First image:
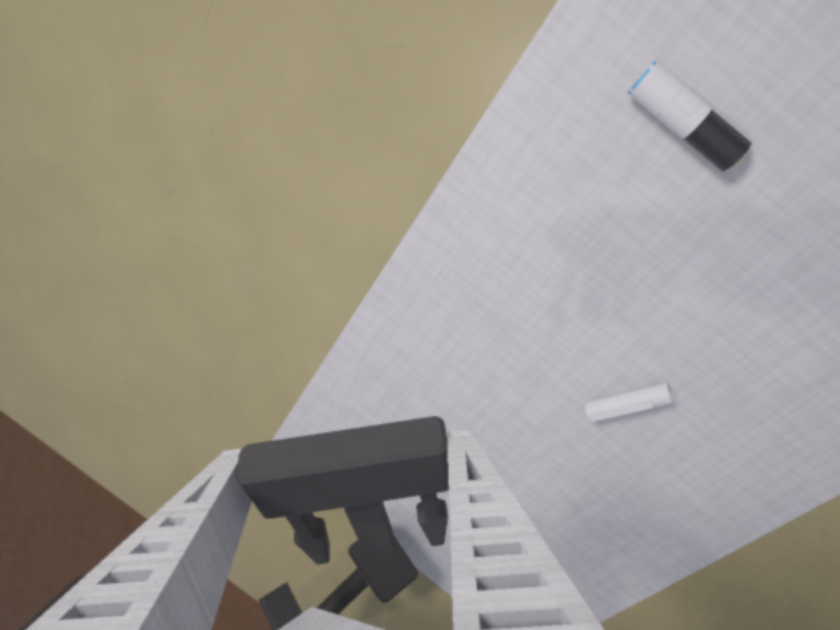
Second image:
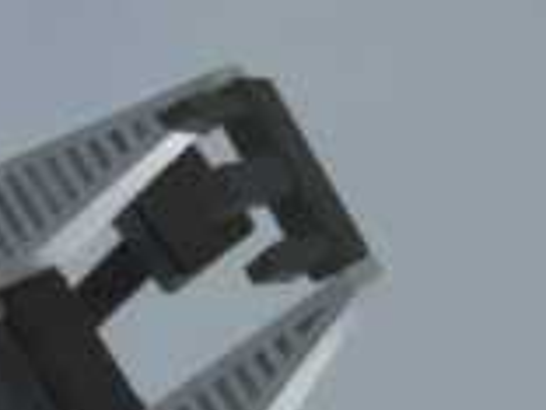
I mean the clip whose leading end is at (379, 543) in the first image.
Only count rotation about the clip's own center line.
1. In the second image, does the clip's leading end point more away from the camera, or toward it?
toward
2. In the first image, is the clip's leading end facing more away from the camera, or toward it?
away
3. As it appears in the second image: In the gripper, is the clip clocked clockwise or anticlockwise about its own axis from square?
clockwise
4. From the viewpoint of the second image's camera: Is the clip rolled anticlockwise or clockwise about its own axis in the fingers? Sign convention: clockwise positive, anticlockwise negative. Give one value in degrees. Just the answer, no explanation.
5
